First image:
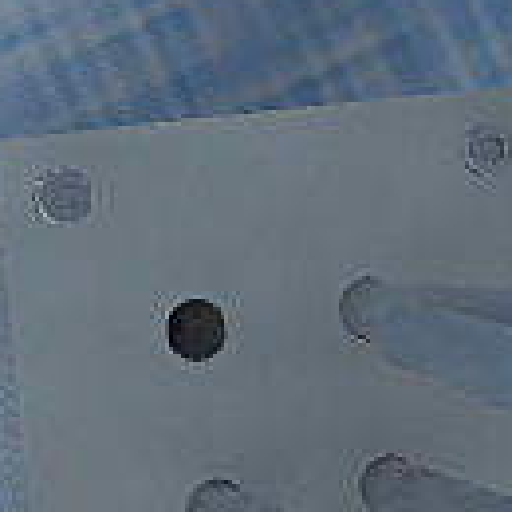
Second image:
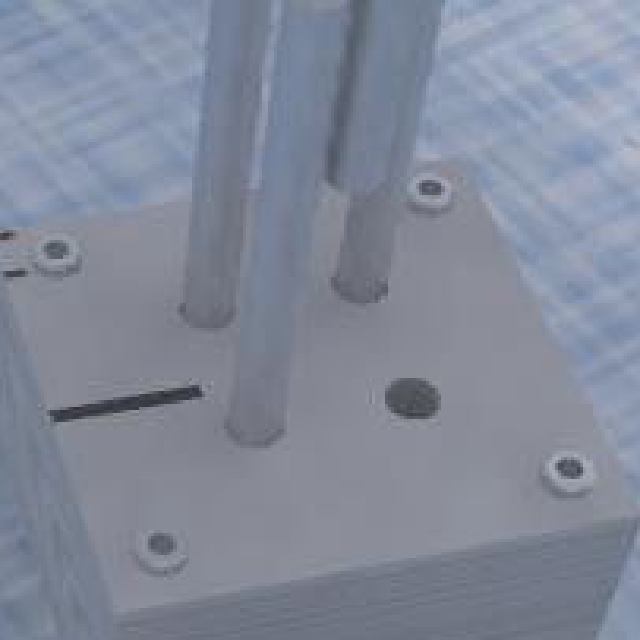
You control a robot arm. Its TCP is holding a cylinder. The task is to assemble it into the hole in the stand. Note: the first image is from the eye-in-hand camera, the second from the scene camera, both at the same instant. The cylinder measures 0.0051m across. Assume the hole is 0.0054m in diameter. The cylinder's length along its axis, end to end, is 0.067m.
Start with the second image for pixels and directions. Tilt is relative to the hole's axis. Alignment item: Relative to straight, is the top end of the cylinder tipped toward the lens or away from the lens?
The top end is tipped 3° away from the lens.

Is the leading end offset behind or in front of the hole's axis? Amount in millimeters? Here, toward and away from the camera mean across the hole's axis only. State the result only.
In front, 4.1 mm

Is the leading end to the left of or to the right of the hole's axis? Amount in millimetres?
Left, 9.0 mm

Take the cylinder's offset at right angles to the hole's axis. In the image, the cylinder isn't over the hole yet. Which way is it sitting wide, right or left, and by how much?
Left, 9.0 mm

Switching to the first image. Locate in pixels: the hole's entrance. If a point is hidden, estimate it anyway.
[196, 330]

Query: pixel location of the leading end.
[406, 335]

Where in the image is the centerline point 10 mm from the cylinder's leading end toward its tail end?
[451, 349]

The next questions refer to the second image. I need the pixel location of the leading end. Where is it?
[352, 181]

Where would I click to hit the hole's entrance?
[413, 398]

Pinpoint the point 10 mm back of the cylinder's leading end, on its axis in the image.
[370, 76]

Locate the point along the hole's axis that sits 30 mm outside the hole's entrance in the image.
[472, 141]

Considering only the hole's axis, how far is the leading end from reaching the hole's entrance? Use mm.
27.3 mm

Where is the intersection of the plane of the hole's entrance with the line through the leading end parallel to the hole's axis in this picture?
[311, 412]

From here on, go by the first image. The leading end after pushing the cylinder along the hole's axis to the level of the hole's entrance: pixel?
[307, 322]
